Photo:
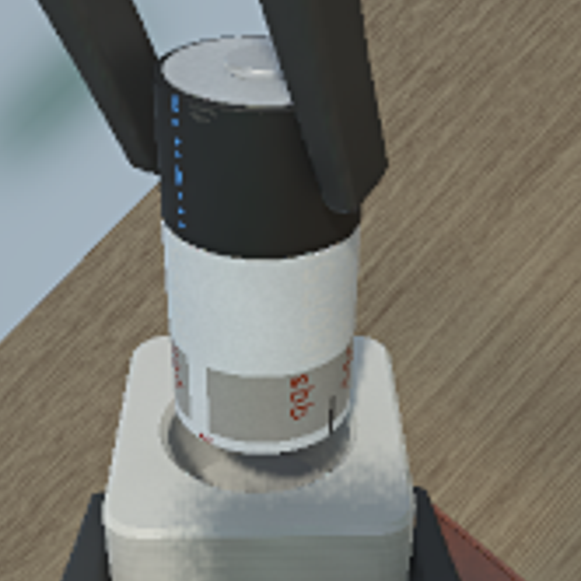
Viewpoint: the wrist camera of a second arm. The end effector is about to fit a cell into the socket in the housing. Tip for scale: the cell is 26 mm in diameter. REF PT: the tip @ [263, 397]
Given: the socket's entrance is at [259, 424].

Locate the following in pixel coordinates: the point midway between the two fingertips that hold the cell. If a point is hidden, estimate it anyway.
[255, 173]

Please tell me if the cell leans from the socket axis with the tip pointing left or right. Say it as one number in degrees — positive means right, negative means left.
0

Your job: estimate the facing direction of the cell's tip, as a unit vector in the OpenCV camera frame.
[-0.04, 0.81, 0.58]

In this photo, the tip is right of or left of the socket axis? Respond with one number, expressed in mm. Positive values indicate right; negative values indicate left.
1

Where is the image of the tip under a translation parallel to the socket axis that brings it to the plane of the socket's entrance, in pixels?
[263, 427]
